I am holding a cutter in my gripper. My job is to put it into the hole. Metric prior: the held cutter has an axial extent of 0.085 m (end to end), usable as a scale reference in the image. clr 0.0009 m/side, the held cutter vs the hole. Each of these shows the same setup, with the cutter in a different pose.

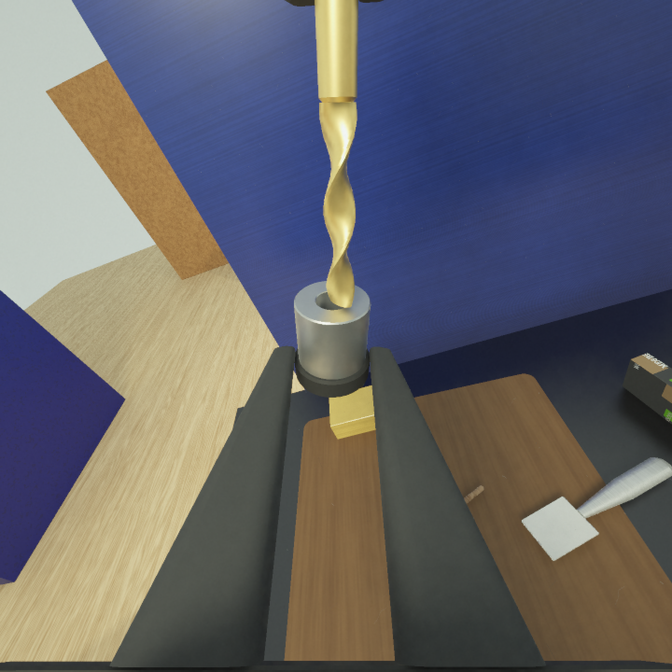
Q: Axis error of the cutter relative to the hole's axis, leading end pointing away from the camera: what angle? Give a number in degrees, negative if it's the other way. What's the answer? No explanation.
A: -6

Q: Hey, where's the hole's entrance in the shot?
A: (332, 299)

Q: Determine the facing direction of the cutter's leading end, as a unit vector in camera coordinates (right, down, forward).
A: [0.02, 0.83, 0.56]

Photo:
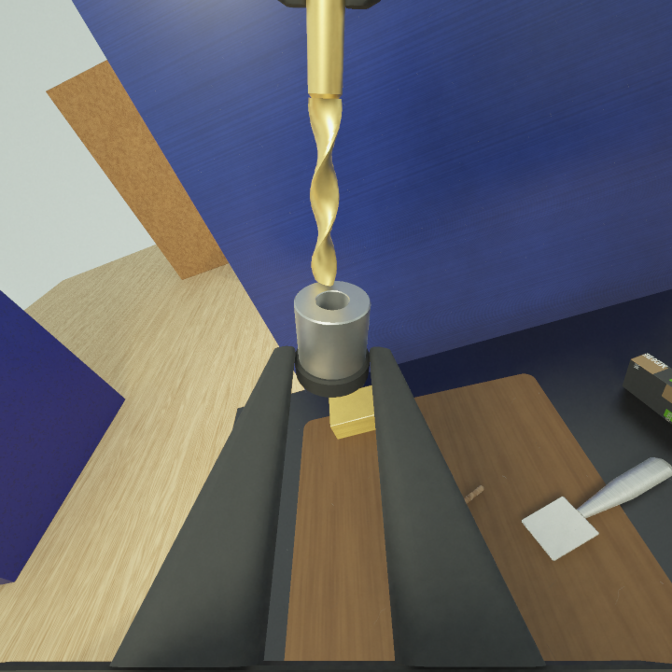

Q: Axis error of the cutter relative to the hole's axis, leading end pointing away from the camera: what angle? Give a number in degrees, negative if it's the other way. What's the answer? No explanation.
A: -4

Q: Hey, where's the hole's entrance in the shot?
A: (332, 299)

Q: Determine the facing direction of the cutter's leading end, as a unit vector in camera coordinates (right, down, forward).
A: [-0.03, 0.81, 0.59]

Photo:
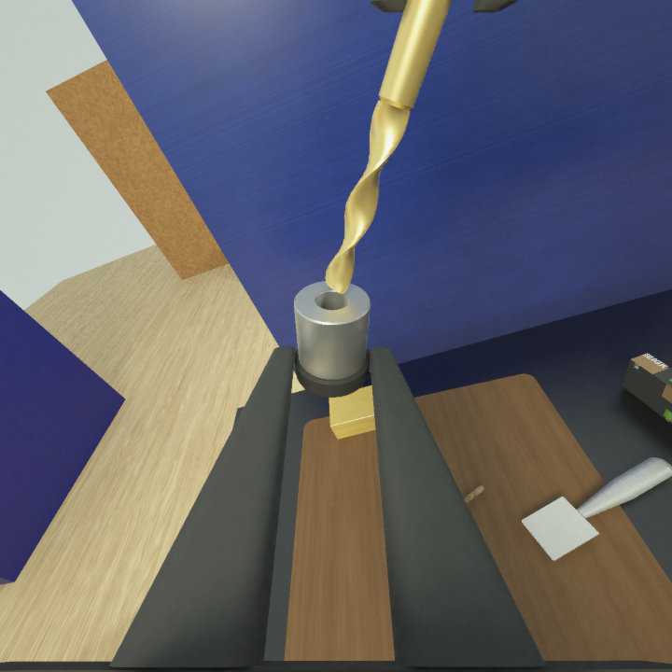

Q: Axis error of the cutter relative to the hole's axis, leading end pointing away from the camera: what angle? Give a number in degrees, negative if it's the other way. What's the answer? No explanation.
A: -1

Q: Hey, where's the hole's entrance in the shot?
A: (332, 299)

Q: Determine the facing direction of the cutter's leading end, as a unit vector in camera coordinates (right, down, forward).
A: [-0.28, 0.74, 0.61]

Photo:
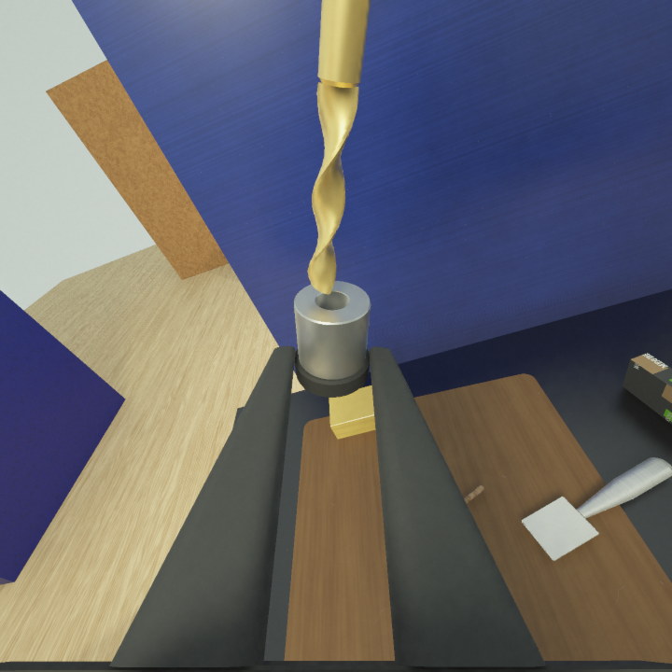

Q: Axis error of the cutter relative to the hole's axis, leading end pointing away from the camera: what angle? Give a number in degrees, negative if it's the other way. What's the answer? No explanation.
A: 5

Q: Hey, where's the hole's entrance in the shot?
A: (332, 299)

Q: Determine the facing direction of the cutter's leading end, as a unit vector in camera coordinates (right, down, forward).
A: [-0.11, 0.70, 0.70]
